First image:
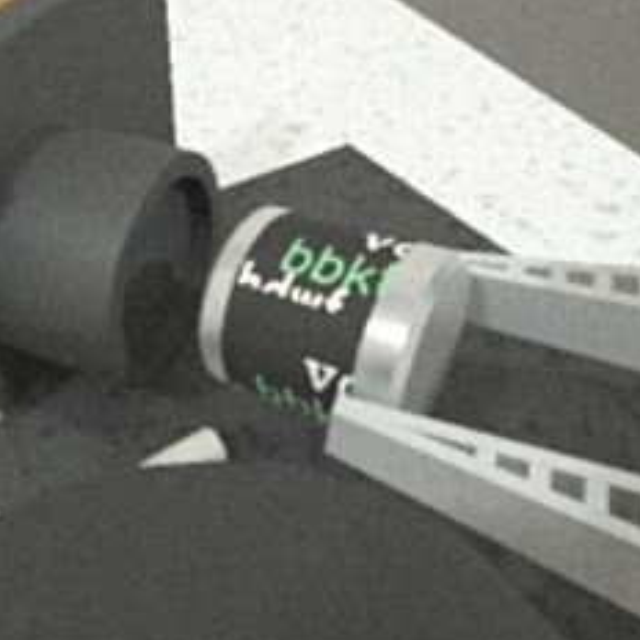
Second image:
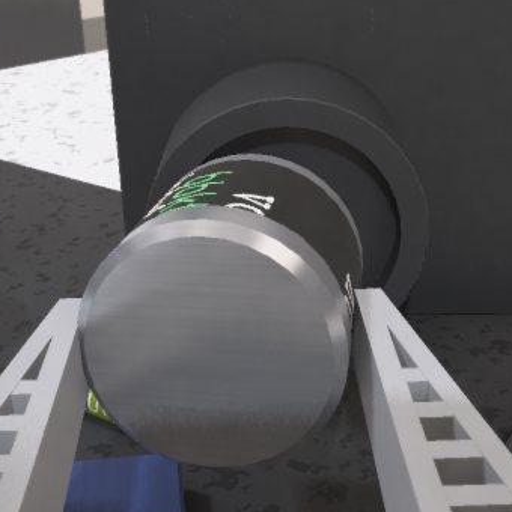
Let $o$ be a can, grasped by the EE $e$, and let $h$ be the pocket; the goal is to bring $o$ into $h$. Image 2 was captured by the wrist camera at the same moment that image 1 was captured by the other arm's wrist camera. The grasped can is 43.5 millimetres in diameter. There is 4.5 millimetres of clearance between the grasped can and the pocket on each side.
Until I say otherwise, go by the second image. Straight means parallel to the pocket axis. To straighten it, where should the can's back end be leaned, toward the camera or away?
It should be leaned away from the camera.
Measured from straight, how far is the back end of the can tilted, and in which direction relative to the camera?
5°, toward the camera
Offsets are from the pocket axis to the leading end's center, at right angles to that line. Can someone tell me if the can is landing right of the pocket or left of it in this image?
It's landing left of it.
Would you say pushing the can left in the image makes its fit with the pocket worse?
Yes
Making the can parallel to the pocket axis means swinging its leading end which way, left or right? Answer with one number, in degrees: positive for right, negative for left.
-8
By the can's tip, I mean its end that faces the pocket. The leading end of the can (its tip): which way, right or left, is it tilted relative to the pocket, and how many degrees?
Right, 8°
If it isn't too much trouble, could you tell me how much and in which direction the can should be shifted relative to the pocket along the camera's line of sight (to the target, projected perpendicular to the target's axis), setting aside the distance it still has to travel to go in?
6.1 mm away from the camera
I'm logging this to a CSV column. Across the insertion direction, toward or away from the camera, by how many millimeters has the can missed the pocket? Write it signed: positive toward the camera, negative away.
6.1
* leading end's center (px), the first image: [245, 293]
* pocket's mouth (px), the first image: [172, 272]
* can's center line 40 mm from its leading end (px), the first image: [406, 345]
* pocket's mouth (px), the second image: [285, 238]
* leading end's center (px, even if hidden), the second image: [255, 257]
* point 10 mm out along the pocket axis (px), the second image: [286, 257]
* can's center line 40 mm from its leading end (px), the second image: [214, 340]
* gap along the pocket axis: 23.6 mm
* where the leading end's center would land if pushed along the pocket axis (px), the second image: [256, 214]
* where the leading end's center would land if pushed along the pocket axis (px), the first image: [158, 269]
